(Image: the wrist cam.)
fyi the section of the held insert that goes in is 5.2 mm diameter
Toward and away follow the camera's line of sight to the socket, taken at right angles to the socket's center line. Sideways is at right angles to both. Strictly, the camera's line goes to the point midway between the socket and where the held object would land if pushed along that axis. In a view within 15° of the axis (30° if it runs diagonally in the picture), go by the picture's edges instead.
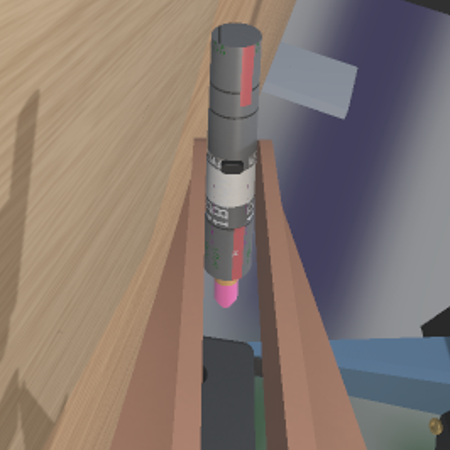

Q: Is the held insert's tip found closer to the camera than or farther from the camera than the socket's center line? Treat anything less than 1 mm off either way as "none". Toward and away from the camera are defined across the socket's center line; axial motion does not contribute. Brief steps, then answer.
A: Tip at (225, 303), socket at (196, 373)
Gap along the axis ≈ 28.7 mm
Pushed straight in, it lands at (196, 361)
Its miss has a component of 11.0 px farther from the camera
Scale that way ≈ 3.83 px/mm
Offset = 11.0 / 3.83 = 2.9 mm
So: Farther
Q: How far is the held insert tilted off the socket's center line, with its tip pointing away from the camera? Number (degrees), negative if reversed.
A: -5
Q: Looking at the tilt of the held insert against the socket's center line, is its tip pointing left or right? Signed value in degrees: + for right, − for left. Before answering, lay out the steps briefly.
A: Tip at (225, 303)
50 mm back along its center line: (232, 120)
If it were straight, that would be at (293, 160)
The difference has a component of 74.0 px left
At about 5.57 px/mm, that's 74.0 / 5.57 = 13.3 mm
Its back end leans asin(13.3 / 50) = 15° that way, so its tip points right
So: 15
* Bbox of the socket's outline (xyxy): [185, 362, 207, 385]
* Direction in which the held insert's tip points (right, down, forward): [-0.01, 0.85, 0.53]
